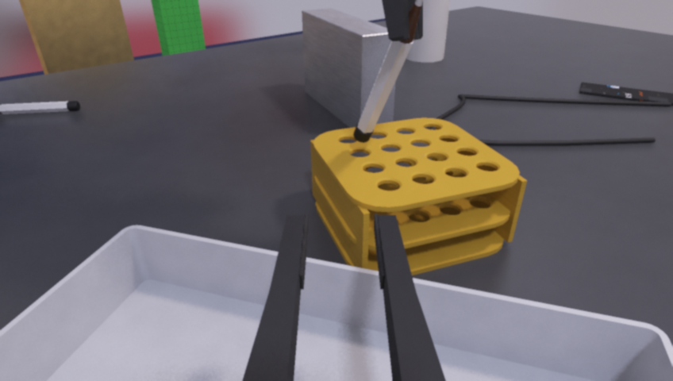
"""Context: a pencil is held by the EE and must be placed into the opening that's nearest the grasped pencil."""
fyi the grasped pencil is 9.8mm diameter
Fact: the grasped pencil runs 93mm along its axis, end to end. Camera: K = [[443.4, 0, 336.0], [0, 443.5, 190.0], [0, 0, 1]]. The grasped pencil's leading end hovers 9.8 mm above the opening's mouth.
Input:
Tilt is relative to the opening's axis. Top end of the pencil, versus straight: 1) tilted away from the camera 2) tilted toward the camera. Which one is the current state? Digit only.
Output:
2

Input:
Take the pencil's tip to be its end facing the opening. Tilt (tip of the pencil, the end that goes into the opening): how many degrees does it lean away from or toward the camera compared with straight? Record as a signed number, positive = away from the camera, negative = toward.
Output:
27°

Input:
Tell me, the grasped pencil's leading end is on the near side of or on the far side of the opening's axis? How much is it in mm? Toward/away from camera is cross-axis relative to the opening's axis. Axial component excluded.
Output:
Near side, 0.5 mm

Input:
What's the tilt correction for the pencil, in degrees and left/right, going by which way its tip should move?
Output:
14° right

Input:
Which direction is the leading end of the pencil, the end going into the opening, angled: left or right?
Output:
left
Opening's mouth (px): (359, 152)
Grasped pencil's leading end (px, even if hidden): (361, 136)
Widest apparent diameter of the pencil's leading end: 14 px
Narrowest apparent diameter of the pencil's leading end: 10 px
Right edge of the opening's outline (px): (369, 152)
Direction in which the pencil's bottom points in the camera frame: [-0.21, 0.51, 0.84]
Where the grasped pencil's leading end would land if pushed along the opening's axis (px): (360, 152)
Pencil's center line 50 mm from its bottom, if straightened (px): (363, 45)
